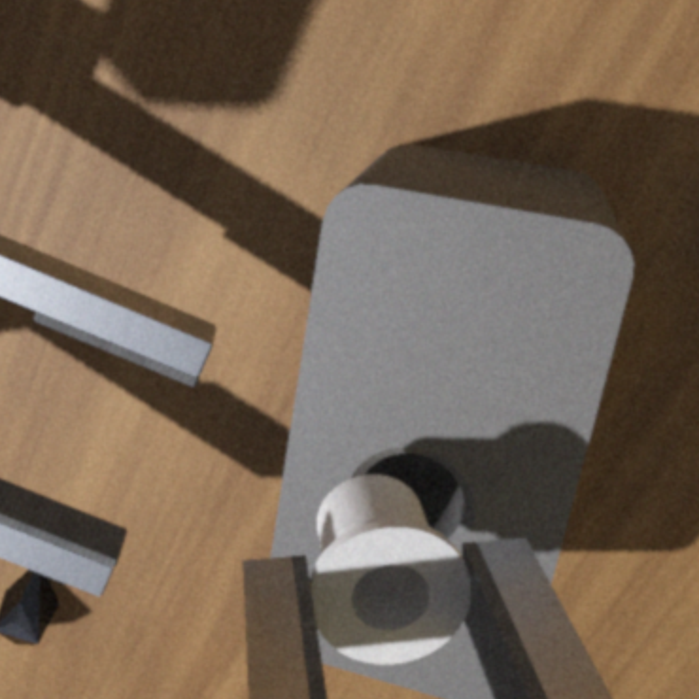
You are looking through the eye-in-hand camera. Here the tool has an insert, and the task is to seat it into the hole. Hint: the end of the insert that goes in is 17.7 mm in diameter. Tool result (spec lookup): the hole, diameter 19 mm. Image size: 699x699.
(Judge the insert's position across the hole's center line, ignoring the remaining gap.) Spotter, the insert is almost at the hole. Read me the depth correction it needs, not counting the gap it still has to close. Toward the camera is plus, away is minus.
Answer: -2.1 mm

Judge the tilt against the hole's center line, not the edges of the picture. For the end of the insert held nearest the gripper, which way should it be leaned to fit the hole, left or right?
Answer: left

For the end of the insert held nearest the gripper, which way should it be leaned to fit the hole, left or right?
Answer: left

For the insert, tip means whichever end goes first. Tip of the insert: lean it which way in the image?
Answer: Right

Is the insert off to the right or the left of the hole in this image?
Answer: The left
